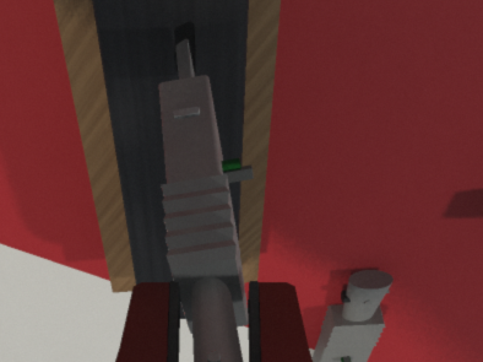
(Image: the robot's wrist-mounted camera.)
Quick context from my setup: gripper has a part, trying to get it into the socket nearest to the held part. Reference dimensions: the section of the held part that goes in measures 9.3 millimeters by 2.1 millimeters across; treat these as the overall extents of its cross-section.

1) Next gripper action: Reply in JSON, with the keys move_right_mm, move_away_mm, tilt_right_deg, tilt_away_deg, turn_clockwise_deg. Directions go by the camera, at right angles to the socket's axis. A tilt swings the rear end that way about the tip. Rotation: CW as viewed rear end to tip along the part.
{"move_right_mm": 0.0, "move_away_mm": -0.3, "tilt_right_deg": 0, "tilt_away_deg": 0, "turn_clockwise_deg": 7}
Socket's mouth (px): (184, 51)
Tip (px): (185, 62)
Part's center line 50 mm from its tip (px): (215, 329)
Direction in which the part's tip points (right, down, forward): [-0.09, -0.87, 0.49]
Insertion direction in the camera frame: [-0.09, -0.87, 0.49]
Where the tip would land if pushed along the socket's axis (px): (184, 52)
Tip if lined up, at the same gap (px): (185, 61)
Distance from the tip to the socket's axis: 0.03 cm
